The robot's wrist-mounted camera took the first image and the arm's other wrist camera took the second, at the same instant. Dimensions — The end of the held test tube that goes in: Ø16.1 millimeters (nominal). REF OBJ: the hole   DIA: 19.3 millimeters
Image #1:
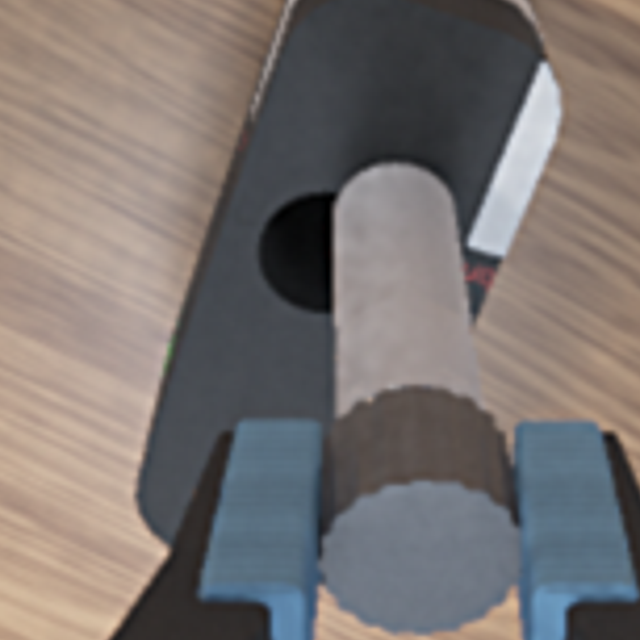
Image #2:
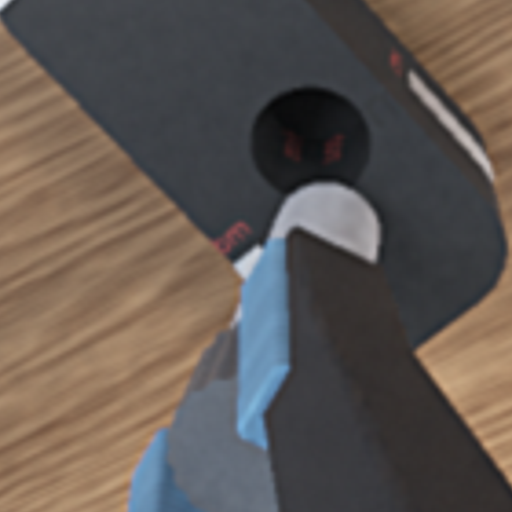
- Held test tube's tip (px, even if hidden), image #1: (394, 213)
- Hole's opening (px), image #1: (326, 253)
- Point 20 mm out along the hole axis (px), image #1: (321, 325)
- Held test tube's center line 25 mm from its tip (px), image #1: (402, 319)
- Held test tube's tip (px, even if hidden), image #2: (328, 229)
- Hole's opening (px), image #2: (310, 144)
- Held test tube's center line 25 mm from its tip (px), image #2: (306, 298)
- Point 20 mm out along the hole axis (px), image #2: (304, 191)
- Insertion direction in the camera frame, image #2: [0.08, -0.31, 0.95]
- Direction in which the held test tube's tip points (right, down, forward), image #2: [0.17, -0.29, 0.94]
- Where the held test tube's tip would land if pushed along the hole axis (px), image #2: (329, 217)
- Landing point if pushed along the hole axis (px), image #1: (393, 197)
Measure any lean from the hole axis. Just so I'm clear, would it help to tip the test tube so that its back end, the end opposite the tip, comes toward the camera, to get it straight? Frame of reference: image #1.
Yes
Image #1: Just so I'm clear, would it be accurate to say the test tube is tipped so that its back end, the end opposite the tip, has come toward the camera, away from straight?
No
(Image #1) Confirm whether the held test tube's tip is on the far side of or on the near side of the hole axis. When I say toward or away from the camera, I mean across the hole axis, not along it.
Near side
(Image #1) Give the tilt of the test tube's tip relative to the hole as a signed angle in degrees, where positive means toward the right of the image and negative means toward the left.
-2°
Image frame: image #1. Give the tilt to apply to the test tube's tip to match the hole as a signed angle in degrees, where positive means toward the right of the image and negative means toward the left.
+2°
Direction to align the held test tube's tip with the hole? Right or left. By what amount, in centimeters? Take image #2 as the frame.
Left, 0.42 cm
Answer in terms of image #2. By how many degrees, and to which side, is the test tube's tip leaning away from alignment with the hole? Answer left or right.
5 degrees, right
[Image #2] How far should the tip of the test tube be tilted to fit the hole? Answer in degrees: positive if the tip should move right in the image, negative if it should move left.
-5°
